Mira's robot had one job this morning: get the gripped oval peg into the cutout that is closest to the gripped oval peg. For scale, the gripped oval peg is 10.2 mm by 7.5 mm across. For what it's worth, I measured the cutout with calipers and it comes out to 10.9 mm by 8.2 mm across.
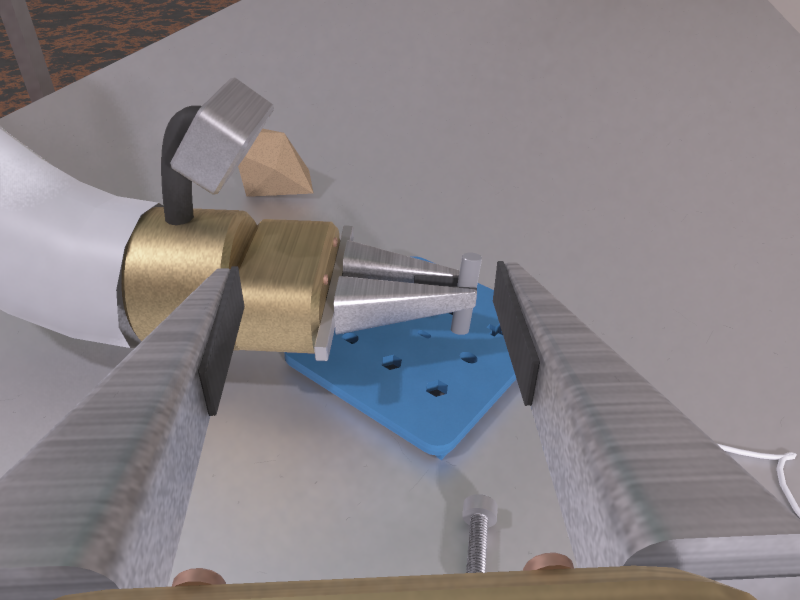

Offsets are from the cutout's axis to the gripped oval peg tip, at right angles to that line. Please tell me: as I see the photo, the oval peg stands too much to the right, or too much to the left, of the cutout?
Too much to the left

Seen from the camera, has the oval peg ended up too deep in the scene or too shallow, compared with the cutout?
Too deep

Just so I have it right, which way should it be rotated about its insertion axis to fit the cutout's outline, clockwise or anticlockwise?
Clockwise

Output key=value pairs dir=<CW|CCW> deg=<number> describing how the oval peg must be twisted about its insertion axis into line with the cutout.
dir=CW deg=35

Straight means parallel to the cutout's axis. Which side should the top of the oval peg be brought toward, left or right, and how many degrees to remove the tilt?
Left, 3°

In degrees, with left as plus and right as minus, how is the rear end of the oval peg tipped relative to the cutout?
-3°
